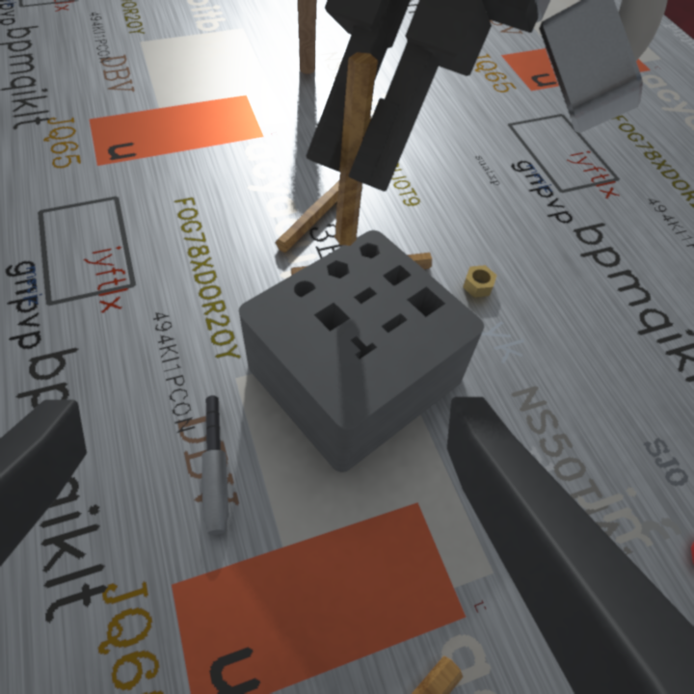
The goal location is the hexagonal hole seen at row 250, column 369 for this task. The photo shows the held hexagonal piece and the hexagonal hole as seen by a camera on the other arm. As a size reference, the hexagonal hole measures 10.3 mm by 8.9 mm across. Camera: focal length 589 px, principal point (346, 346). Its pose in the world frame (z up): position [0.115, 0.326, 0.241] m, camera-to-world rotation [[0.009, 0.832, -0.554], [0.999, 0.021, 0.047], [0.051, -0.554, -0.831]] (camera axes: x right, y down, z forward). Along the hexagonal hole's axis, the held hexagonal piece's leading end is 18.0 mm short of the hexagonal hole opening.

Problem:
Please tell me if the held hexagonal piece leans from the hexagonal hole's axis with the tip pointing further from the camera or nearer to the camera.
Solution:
nearer
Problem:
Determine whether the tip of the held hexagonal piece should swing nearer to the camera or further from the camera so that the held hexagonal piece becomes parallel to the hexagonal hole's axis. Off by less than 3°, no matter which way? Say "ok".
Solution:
further
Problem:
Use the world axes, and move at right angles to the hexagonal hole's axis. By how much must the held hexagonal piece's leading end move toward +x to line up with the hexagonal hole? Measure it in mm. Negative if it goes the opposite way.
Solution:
-10.6
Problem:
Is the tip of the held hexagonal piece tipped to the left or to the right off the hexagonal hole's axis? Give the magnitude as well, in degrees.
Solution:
1° left
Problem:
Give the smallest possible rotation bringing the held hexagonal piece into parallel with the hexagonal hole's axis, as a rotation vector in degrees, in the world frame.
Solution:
[2, 6, 0]
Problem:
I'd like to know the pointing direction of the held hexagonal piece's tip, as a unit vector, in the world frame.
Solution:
[0.10, -0.03, -0.99]
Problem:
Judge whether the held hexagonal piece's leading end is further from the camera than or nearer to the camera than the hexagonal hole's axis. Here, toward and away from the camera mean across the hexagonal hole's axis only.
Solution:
nearer
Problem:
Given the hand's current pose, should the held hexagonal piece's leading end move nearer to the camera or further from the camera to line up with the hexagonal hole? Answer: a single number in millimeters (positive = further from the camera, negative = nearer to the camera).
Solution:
11.7
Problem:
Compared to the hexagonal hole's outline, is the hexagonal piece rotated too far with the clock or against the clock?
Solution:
against
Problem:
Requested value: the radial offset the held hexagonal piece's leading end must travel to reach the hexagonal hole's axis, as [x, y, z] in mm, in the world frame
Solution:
[-10.6, 12.7, 0.0]
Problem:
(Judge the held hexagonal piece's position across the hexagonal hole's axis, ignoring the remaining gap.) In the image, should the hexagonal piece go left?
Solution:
No
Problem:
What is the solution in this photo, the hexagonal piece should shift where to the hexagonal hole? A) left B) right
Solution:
B
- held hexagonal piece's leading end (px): (345, 239)
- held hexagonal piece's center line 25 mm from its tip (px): (349, 193)
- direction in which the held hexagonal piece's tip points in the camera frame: [-0.08, 0.63, 0.77]
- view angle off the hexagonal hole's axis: 43°
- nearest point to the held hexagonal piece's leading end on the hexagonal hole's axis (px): (372, 223)
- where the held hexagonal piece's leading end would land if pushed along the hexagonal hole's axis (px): (343, 266)
